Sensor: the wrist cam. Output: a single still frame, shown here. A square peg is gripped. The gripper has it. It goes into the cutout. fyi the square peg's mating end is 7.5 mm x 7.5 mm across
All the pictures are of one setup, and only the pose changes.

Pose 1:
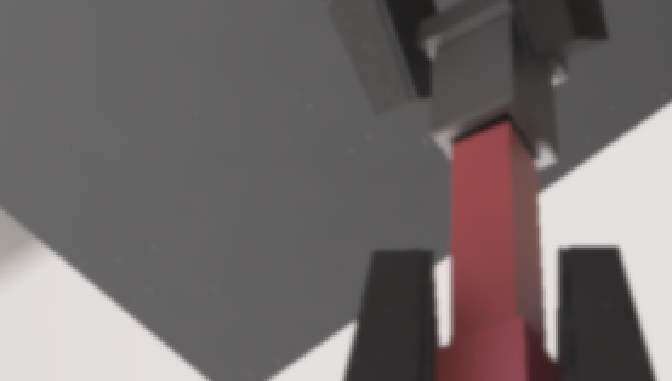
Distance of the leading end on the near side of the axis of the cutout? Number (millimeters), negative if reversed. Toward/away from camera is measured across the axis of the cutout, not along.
0.1

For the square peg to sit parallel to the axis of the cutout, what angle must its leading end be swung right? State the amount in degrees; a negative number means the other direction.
0

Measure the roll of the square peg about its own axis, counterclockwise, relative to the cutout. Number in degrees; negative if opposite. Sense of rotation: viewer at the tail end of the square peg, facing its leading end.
-3

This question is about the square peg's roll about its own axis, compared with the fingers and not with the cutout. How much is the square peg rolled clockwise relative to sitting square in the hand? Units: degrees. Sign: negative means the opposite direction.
-26

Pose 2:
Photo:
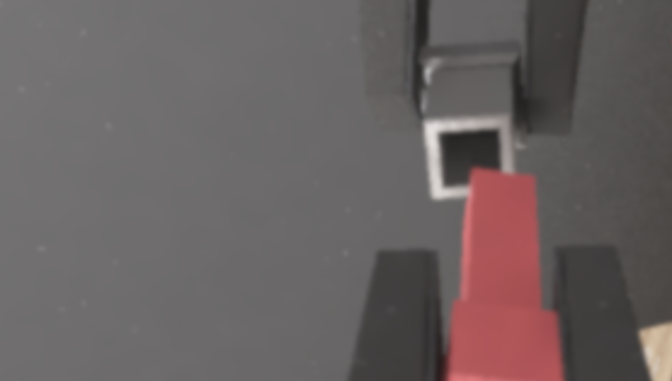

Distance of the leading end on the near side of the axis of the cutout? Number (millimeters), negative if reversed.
0.1

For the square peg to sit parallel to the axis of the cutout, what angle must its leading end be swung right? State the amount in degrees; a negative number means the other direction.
0

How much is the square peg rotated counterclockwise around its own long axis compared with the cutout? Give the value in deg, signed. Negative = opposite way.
-12

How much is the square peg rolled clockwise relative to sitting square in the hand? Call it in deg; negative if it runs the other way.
9

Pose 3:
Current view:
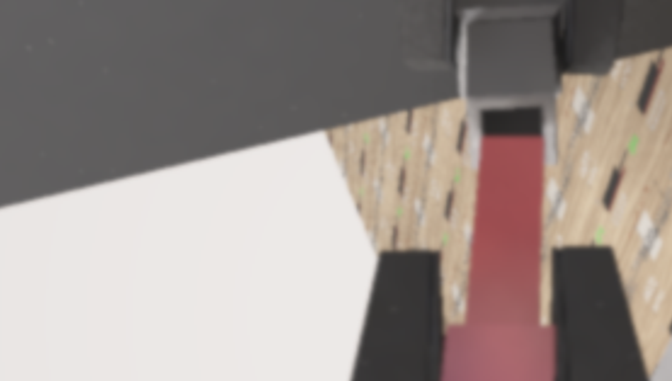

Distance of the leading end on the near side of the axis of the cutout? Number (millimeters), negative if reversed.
3.5

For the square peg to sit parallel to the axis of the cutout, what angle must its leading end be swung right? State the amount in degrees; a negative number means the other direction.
-3

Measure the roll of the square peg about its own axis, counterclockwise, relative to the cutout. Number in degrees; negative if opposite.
-2

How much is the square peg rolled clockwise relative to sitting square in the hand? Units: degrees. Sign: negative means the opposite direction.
0

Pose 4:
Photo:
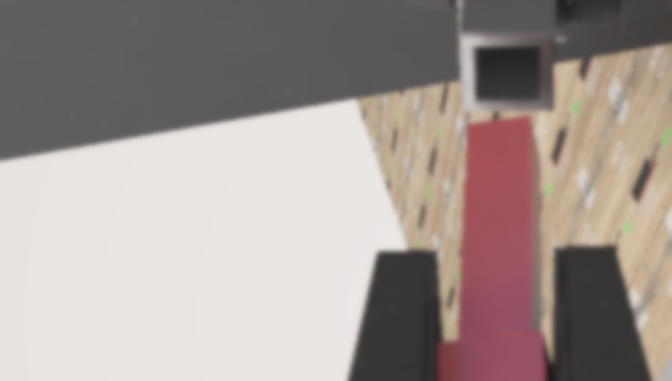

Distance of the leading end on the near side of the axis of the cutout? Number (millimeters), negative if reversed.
-3.6

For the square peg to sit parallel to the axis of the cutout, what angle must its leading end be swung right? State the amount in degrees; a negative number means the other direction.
2

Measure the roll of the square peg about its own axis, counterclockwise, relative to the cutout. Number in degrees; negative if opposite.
9

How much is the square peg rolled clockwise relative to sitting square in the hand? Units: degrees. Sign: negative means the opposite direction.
-10

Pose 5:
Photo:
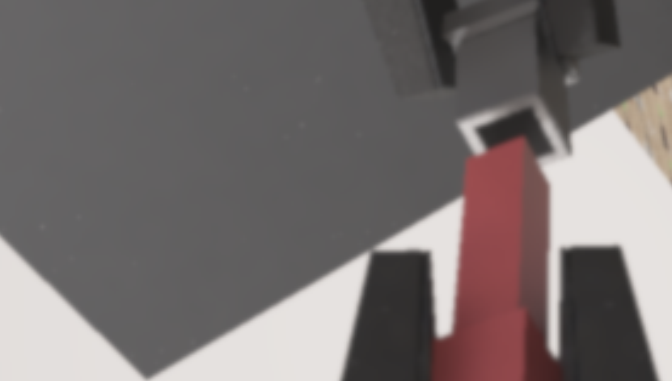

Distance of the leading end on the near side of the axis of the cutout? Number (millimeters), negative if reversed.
3.0

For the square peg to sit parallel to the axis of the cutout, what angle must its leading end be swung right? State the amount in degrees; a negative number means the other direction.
-3

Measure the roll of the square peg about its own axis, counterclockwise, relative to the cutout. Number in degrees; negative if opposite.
2

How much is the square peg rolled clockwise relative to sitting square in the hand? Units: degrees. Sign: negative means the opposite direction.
-25

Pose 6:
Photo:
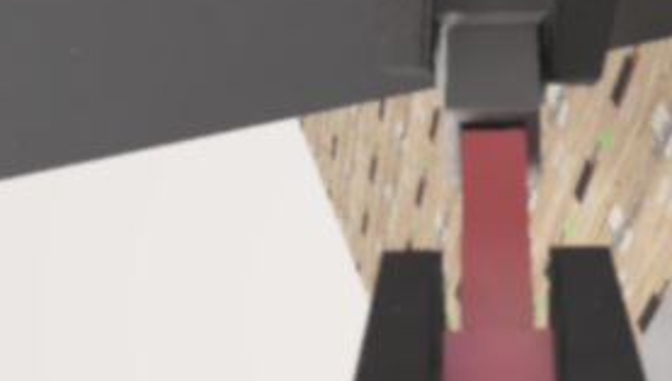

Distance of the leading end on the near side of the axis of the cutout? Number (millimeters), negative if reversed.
0.0

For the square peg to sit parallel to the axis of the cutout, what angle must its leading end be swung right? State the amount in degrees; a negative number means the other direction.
0

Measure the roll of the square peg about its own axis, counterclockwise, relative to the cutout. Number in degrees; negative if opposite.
0

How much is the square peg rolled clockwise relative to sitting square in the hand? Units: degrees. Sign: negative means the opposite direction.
0

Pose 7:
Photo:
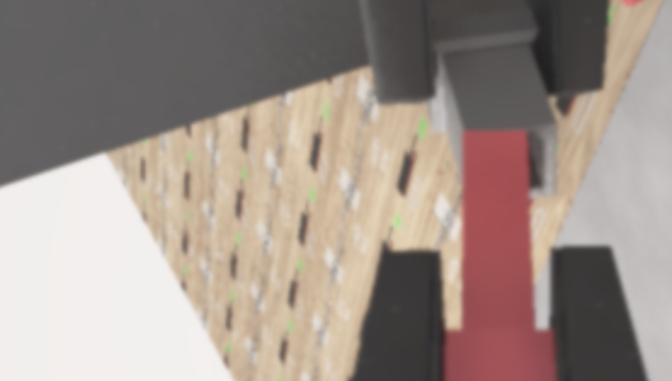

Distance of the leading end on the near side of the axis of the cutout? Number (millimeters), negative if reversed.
4.6

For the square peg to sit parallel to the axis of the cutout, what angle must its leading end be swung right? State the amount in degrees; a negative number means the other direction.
-10

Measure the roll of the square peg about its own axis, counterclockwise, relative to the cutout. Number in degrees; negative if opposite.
-2

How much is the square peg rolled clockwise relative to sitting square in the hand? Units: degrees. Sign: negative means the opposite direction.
2

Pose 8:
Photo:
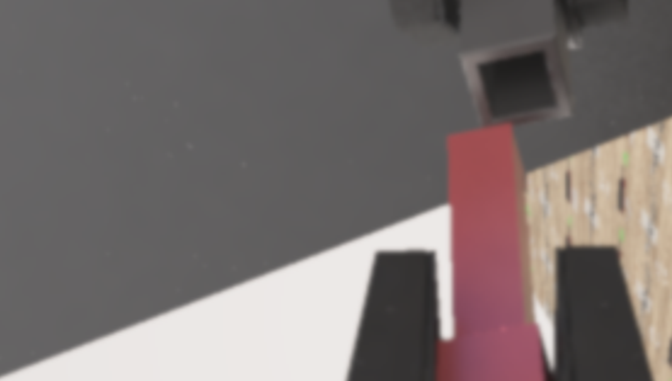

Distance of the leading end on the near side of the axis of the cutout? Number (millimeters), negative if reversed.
-7.0

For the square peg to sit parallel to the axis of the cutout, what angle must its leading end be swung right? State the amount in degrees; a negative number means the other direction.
2

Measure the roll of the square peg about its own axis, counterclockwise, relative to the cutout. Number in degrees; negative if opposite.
-1

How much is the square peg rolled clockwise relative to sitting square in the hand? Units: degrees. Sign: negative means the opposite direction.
-12
